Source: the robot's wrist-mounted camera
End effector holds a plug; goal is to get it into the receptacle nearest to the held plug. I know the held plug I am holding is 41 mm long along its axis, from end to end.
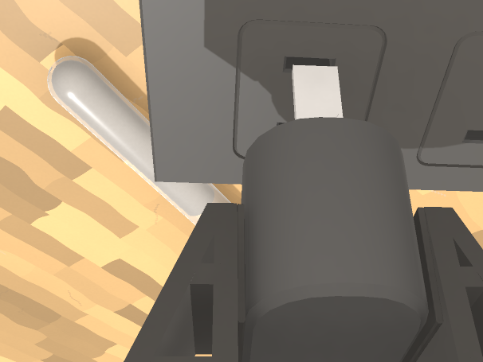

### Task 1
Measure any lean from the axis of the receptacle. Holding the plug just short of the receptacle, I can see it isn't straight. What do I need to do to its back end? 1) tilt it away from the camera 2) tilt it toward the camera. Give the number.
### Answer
2
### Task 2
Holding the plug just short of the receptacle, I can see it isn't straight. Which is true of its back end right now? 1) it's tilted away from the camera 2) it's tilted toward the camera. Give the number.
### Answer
1
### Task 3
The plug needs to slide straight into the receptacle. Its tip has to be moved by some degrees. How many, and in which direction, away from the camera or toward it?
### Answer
5.7 degrees, away from the camera.
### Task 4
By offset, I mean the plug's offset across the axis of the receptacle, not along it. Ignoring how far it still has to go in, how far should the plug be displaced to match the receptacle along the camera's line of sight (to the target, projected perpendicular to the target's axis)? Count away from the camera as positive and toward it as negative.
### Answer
+3 mm
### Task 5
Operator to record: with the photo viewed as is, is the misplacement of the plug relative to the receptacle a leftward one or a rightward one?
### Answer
Rightward
